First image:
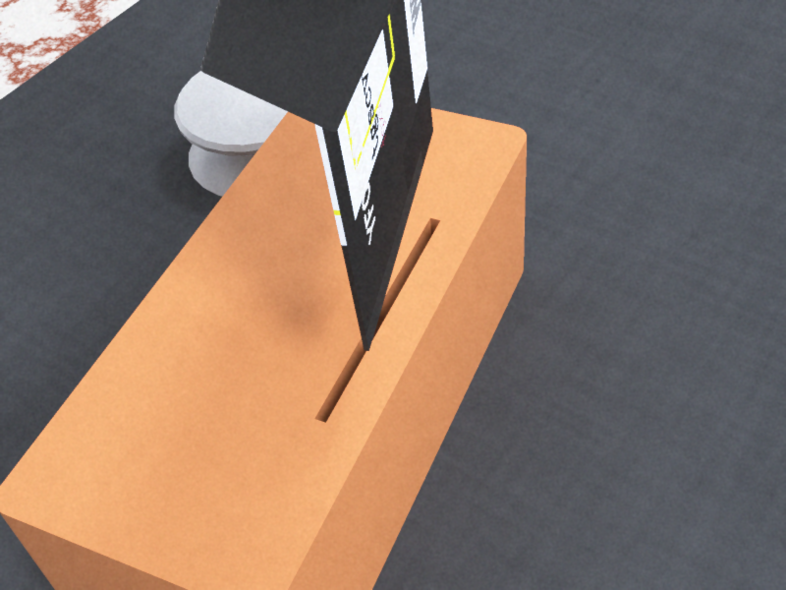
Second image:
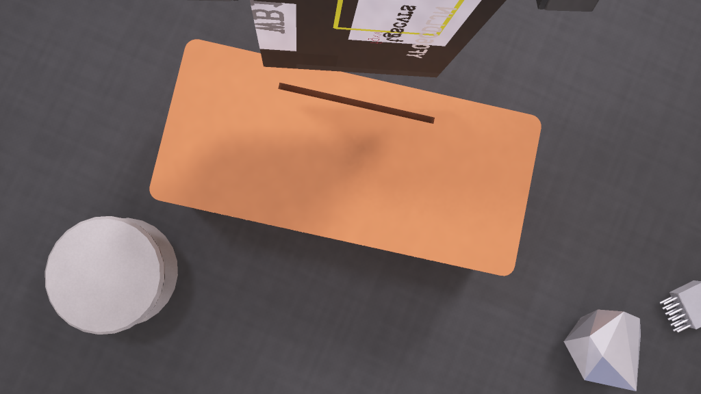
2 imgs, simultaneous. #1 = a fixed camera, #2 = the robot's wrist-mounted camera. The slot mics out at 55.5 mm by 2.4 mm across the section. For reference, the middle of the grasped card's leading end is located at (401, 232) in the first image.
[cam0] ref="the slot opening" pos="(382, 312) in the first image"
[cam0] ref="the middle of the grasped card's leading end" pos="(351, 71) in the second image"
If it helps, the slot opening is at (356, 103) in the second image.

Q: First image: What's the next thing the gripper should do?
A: Tilt the grasped card's back end 3° further from the camera, pivoting on its tip. Turn it 11° clockwise, as seen from its back end. Move the grasped card 5.4 mm to the left and 1.2 mm nearer to the camera. Then push it straight in.
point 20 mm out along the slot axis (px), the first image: (373, 241)
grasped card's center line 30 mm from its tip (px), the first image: (383, 109)
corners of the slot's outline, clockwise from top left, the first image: (430, 218), (440, 220), (326, 422), (314, 418)
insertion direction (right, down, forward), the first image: [0.08, 0.66, 0.75]
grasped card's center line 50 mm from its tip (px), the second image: (374, 0)
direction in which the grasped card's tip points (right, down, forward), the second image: [-0.10, 0.07, 0.99]
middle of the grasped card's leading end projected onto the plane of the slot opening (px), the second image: (349, 89)
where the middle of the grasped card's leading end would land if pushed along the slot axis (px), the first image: (409, 304)
